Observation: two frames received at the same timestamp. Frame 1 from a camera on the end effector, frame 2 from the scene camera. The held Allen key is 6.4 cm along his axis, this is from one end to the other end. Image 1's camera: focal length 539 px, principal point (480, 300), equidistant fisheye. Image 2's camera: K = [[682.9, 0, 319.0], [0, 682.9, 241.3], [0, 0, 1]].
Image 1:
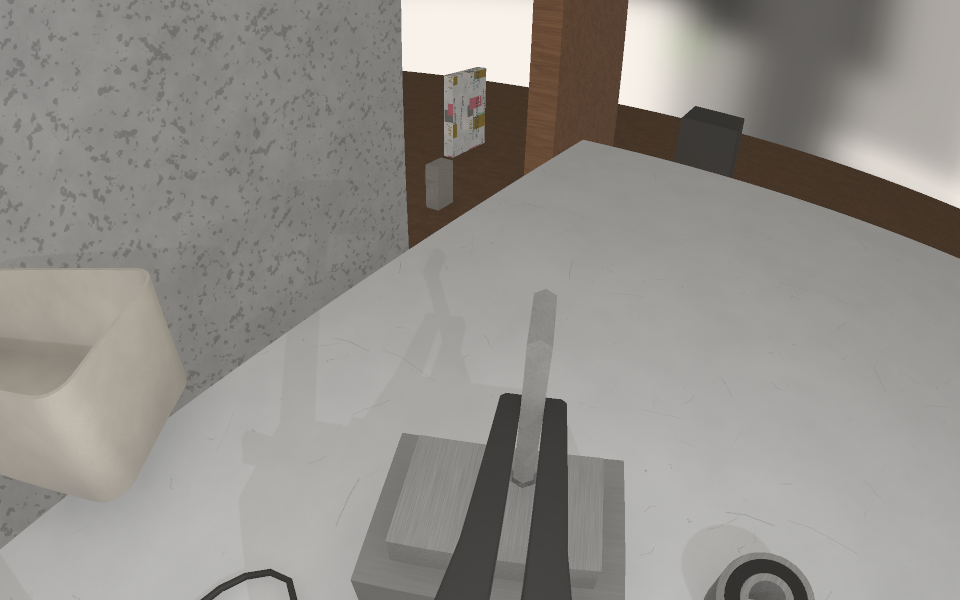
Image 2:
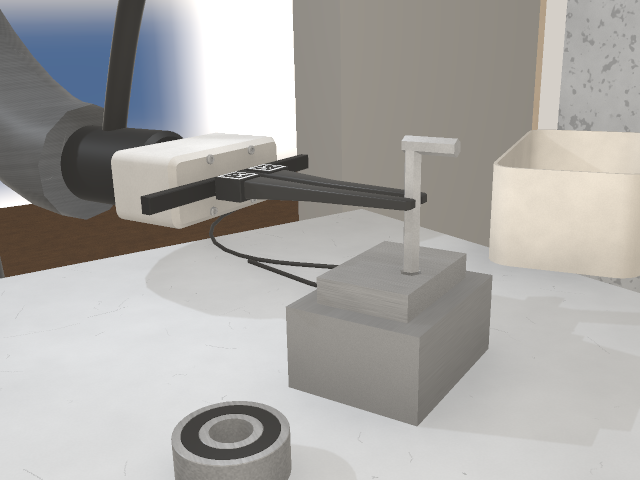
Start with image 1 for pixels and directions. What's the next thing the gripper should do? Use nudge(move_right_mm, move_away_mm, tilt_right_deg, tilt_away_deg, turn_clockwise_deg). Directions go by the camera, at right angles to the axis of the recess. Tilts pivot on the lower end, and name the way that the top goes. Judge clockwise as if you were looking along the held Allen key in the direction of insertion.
nudge(0.0, 0.0, 0, 0, 0)
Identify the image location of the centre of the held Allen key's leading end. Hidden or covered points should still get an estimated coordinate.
(523, 475)
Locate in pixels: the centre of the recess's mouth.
(523, 475)
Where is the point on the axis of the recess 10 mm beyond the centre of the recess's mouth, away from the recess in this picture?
(525, 458)
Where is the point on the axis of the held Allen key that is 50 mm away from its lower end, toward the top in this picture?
(537, 369)
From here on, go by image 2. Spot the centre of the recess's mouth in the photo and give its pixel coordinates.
(410, 272)
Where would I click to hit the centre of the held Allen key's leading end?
(410, 271)
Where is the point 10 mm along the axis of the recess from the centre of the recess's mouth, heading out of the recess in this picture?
(411, 252)
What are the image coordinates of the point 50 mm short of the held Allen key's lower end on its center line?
(412, 167)
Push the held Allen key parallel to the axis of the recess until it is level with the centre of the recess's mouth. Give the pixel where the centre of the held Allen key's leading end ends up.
(410, 272)
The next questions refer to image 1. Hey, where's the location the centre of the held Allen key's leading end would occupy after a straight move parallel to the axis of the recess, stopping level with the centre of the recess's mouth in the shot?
(523, 475)
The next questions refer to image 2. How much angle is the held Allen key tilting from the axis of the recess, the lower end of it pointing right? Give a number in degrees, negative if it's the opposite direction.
0
